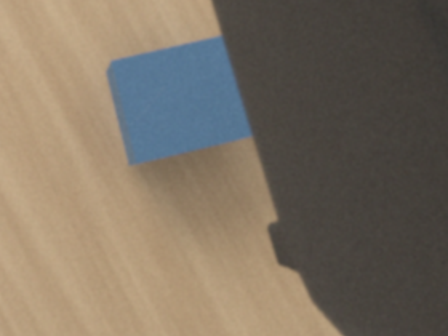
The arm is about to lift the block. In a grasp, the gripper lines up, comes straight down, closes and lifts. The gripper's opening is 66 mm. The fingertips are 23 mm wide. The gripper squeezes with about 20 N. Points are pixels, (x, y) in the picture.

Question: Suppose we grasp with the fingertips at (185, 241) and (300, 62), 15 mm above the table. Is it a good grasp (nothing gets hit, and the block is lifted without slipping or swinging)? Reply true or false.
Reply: false
